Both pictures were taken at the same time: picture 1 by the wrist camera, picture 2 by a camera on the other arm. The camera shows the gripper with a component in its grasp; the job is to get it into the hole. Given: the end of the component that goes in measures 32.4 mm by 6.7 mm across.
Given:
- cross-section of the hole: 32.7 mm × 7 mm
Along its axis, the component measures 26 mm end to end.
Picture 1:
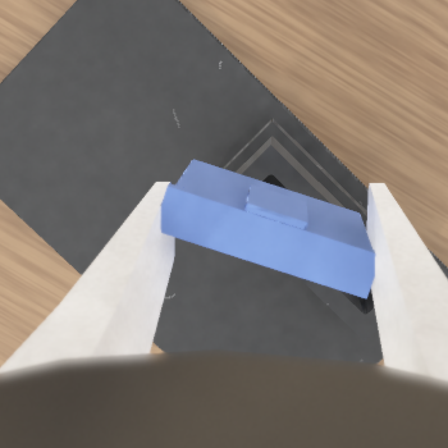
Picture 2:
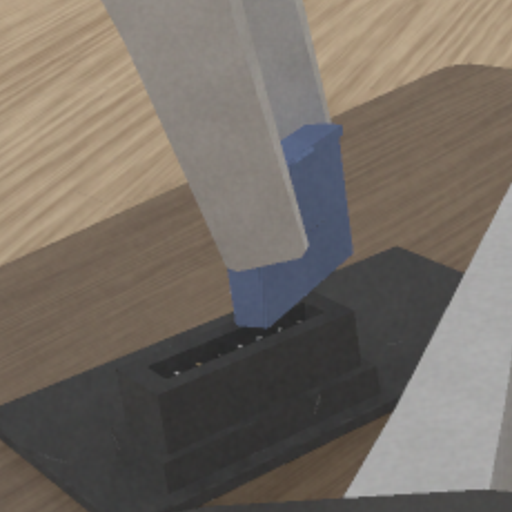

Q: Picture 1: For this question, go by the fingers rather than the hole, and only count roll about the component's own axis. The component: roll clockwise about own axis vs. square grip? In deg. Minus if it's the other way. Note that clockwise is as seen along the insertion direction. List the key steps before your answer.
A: Across its leading end, its midline runs from (186, 175) to (355, 230)
Square in the fingers, that would run from (182, 202) to (360, 203)
So it's rolled about 18° clockwise
Answer: 18

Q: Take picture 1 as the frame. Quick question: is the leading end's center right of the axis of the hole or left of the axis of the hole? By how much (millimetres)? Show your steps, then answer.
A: Leading end at (271, 202), hole at (318, 245)
Gap along the axis ≈ 5.2 mm
Pushed straight in, it lands at (271, 196)
Its miss has a component of 47.4 px left
Scale that way ≈ 5.28 px/mm
Offset = 47.4 / 5.28 = 9.0 mm
Answer: Left, 9.0 mm

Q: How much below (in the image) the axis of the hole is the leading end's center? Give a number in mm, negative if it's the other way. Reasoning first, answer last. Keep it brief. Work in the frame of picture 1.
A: Leading end at (271, 202), hole at (318, 245)
Gap along the axis ≈ 5.2 mm
Pushed straight in, it lands at (271, 196)
Its miss has a component of 48.4 px up in the image
Scale that way ≈ 5.12 px/mm
Offset = 48.4 / 5.12 = 9.5 mm
Answer: -9.5

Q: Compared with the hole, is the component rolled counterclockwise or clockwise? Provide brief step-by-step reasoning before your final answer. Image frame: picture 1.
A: Across its leading end, its midline runs from (186, 175) to (355, 230)
Matched to the hole, that would run from (207, 140) to (333, 263)
So it's rolled about 27° counterclockwise
Answer: Counterclockwise
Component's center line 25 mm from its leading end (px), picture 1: (267, 241)
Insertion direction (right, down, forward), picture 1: [0.04, -0.17, 0.98]
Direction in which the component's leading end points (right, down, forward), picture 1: [0.04, -0.17, 0.98]
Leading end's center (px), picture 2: (297, 288)
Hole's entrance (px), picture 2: (238, 338)
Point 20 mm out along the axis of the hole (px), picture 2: (222, 235)
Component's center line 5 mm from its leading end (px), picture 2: (294, 263)
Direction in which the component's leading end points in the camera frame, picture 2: [0.07, 0.94, 0.33]
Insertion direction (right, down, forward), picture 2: [0.07, 0.94, 0.33]
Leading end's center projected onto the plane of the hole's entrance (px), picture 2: (301, 313)
